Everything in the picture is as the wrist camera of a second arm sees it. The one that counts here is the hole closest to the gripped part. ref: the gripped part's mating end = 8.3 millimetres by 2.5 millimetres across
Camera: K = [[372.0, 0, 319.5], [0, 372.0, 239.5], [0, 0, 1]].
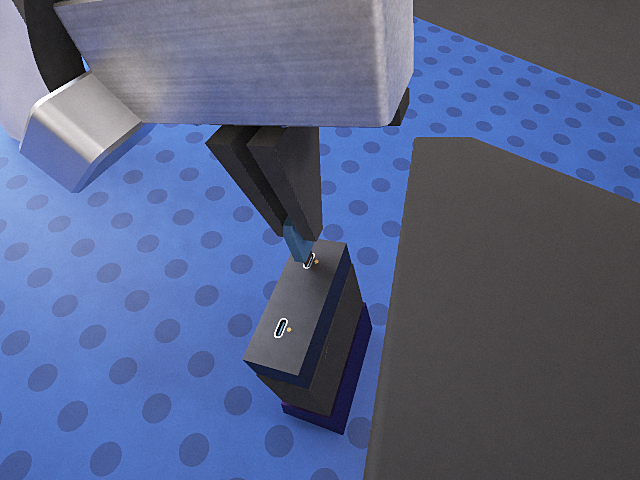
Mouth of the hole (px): (309, 260)
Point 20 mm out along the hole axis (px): (299, 236)
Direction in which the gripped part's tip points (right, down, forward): [0.21, 0.61, 0.76]
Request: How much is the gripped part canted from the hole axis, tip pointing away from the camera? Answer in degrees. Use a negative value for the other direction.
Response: 0
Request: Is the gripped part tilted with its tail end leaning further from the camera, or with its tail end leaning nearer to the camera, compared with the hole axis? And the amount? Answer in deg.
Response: 0°
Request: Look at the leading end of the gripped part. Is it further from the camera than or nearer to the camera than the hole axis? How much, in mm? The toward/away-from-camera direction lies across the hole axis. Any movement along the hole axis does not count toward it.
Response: Nearer, 0.1 mm
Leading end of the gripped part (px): (308, 258)
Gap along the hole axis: 1.7 mm
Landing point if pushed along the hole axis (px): (309, 260)
